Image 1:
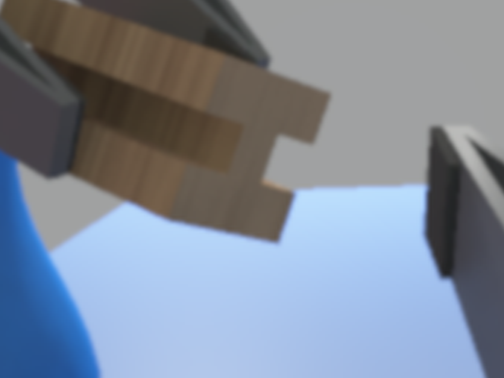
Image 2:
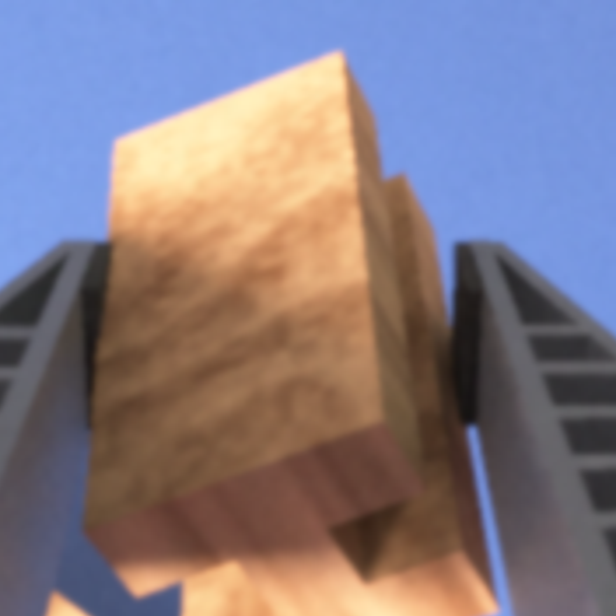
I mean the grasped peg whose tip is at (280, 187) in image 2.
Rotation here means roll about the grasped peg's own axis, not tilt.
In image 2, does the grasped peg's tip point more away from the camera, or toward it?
away
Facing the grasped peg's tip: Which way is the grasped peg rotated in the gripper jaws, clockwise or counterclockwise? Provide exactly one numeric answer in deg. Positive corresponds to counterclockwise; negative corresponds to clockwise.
-25
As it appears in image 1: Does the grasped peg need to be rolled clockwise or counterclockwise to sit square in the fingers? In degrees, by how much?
25 degrees counterclockwise
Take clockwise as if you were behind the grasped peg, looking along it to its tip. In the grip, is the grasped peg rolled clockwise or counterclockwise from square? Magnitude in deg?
25 degrees counterclockwise
